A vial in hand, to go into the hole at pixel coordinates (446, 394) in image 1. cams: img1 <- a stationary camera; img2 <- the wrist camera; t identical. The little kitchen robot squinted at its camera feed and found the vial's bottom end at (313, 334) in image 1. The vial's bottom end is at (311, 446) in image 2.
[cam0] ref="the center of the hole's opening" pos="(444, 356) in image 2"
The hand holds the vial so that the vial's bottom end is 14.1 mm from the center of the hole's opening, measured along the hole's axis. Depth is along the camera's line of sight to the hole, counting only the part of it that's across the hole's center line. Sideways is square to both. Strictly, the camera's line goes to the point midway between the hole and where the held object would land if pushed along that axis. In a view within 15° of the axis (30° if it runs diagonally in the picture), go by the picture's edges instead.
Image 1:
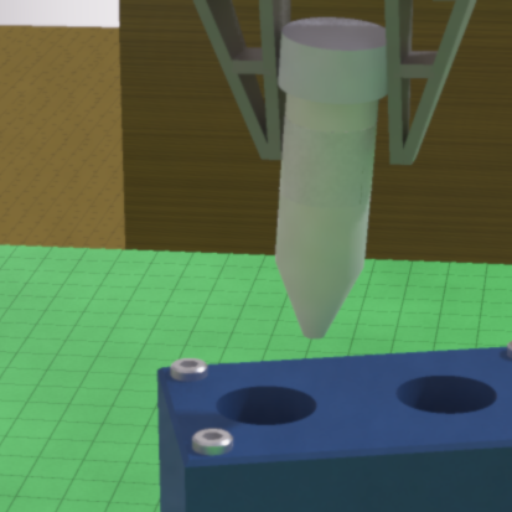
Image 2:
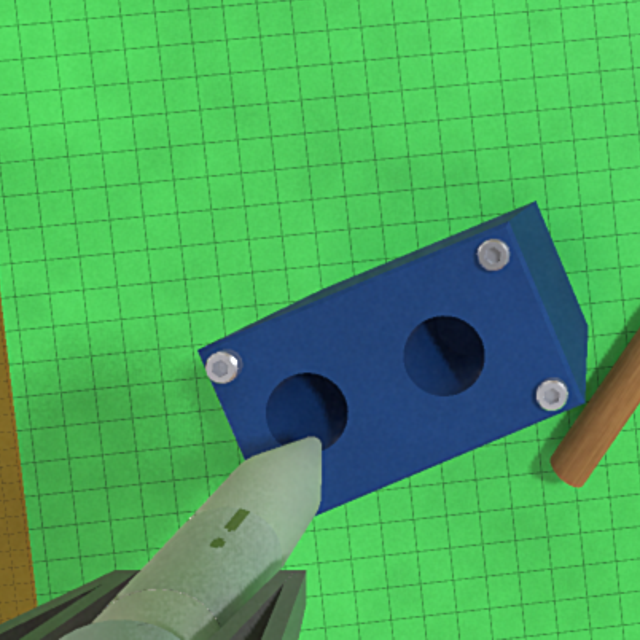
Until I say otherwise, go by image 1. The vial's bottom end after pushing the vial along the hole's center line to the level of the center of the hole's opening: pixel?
(313, 408)

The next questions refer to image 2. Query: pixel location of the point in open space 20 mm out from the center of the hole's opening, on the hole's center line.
(412, 397)

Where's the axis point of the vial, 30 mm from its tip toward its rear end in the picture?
(211, 576)

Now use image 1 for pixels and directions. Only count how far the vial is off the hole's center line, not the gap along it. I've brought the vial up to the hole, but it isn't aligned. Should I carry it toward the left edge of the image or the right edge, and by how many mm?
The right edge, 24 mm

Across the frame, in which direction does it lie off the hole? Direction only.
left

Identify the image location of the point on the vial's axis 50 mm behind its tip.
(335, 61)

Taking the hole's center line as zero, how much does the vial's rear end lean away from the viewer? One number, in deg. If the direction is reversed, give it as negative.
-4

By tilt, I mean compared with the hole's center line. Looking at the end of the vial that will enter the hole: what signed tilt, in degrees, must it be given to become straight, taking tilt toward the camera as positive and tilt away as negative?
4°

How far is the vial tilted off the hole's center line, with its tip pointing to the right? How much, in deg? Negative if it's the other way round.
-4

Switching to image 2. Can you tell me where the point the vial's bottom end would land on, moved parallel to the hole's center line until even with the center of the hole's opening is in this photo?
(345, 410)

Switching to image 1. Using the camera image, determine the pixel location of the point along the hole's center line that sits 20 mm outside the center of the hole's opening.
(449, 289)

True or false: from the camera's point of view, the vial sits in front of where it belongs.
True

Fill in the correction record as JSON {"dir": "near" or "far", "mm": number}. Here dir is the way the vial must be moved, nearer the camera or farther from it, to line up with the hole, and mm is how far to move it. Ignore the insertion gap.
{"dir": "far", "mm": 8}
